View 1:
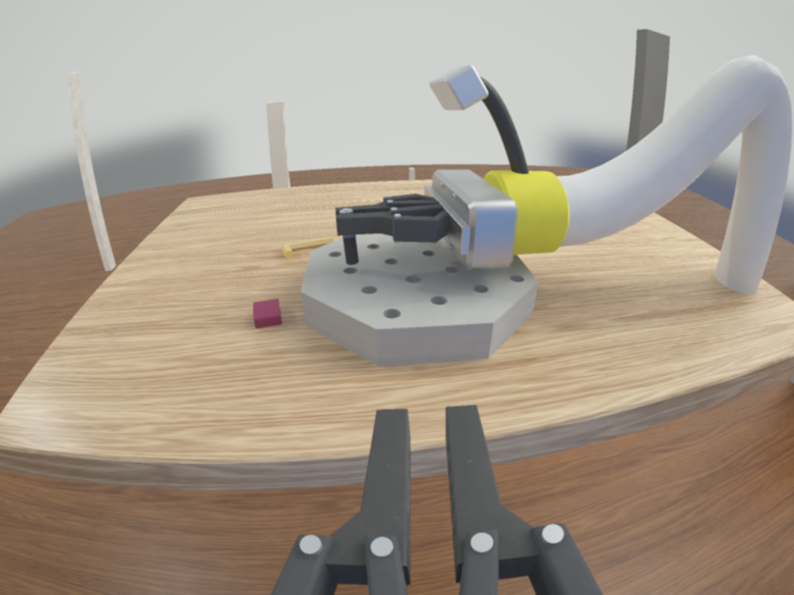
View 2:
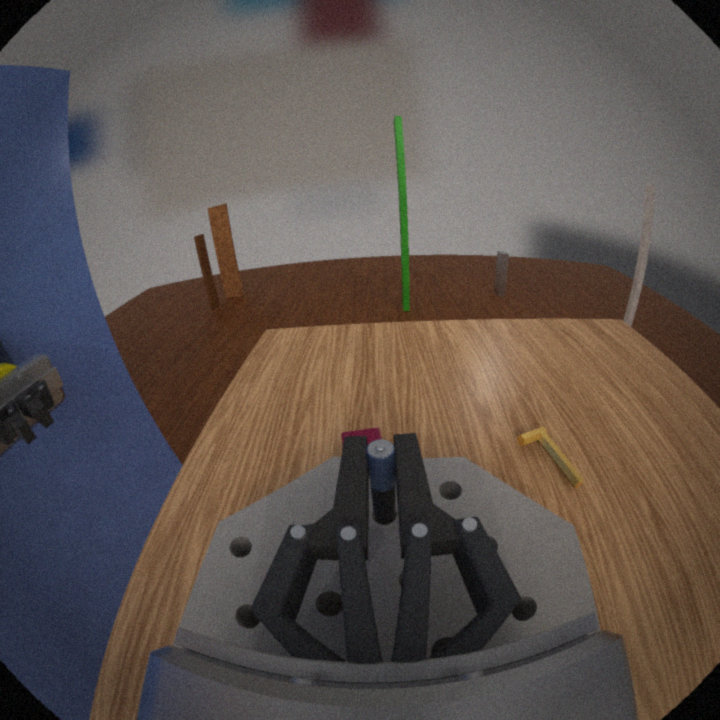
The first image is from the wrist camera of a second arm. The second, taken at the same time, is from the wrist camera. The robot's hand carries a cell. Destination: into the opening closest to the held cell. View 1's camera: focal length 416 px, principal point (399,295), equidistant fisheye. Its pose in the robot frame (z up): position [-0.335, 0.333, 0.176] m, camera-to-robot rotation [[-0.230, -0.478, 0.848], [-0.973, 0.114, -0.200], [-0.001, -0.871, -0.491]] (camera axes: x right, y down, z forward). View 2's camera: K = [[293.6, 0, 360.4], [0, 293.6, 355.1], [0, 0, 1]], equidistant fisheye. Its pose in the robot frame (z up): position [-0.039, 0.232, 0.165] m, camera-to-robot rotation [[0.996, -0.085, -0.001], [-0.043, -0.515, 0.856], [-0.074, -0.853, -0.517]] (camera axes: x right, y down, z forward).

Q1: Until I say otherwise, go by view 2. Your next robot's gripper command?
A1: Tilt the cell's back end 4° nearer to the camera, pivoting on its tip. Move the cell 2 mm further from the camera. Then push it straight in.
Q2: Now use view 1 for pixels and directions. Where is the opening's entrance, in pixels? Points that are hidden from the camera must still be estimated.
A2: (350,270)
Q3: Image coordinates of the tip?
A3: (352,262)
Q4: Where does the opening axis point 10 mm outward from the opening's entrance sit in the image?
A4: (349,259)
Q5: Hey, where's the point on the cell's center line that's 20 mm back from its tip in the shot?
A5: (349,239)
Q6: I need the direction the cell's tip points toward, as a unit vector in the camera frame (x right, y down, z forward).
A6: [0.07, 0.86, 0.51]
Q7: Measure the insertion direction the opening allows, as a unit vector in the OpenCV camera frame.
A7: [0.00, 0.87, 0.49]
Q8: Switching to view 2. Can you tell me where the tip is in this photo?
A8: (384,511)
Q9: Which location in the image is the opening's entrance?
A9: (384,514)
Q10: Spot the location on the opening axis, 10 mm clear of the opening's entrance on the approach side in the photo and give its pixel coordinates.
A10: (384,504)
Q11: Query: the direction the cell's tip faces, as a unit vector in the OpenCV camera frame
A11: [0.09, 0.89, 0.46]
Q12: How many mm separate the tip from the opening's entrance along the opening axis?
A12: 7 mm
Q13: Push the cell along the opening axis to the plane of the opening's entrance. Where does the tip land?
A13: (384,517)
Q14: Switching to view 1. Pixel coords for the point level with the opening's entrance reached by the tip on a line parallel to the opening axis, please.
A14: (352,270)
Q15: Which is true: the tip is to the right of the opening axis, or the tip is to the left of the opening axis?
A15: right
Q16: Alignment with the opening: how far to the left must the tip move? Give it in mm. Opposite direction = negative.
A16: 2
